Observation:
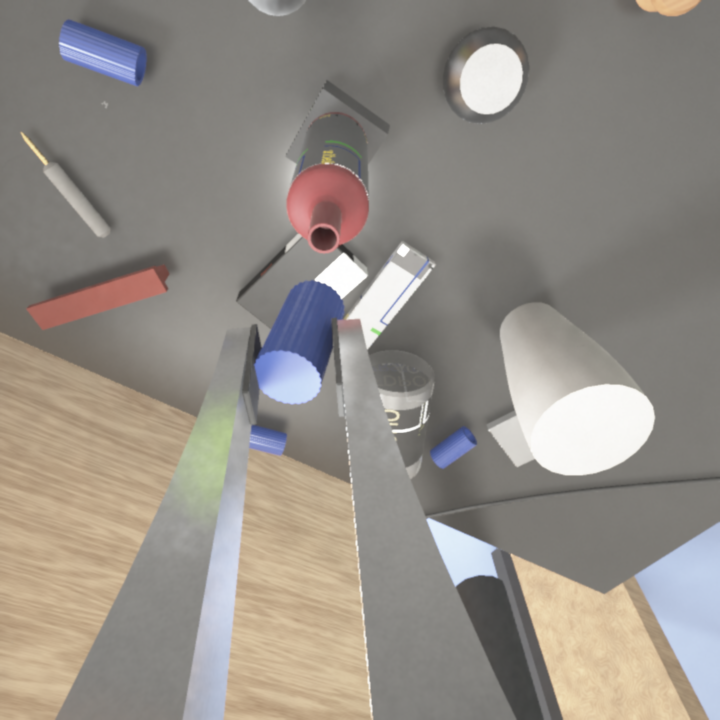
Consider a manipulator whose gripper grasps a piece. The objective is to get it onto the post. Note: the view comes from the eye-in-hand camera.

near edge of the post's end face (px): [325, 223]

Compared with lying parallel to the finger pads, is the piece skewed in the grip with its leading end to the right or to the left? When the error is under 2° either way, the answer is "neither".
right
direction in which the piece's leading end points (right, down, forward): [0.15, -0.62, 0.77]
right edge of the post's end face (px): [339, 241]
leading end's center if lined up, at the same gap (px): [315, 303]
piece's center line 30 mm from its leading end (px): [287, 376]
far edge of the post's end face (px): [321, 253]
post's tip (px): [323, 238]

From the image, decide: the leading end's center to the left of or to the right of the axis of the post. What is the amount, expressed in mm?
right, 0.3 mm

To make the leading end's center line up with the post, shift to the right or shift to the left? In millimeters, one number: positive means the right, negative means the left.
-0.3

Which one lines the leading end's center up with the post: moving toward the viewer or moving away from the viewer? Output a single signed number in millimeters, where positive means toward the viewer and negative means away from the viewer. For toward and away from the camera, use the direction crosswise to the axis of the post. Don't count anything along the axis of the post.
0.6
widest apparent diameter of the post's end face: 33 px
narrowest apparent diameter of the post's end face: 30 px
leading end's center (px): [315, 305]
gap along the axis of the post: 40.4 mm

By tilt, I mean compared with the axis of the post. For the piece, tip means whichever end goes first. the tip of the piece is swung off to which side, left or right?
right
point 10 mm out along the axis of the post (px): [321, 252]
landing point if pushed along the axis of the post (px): [324, 240]
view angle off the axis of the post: 26°
